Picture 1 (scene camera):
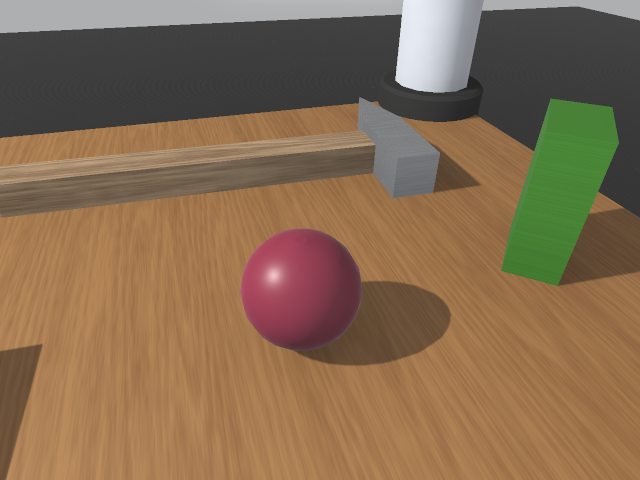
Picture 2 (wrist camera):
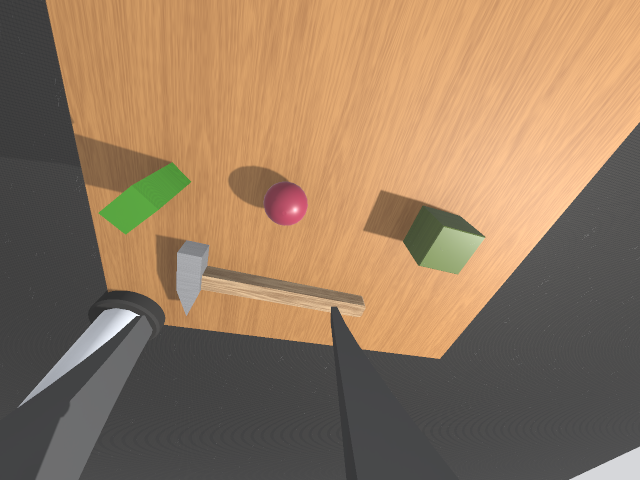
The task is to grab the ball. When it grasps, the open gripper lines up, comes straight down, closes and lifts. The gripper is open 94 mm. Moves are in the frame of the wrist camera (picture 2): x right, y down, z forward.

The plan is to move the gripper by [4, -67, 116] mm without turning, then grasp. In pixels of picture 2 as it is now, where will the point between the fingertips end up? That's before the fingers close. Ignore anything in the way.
[282, 213]

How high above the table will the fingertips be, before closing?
43 mm

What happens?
It slips out of the fingers as they lift.

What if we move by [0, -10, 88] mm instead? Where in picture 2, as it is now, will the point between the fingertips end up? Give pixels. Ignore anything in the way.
[273, 275]

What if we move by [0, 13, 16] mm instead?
[249, 331]

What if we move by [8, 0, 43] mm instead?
[272, 298]

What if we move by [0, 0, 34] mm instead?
[257, 302]

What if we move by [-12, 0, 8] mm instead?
[223, 313]

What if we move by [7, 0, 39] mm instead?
[270, 299]

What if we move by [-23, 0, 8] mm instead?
[203, 313]

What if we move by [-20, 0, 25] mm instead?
[221, 305]
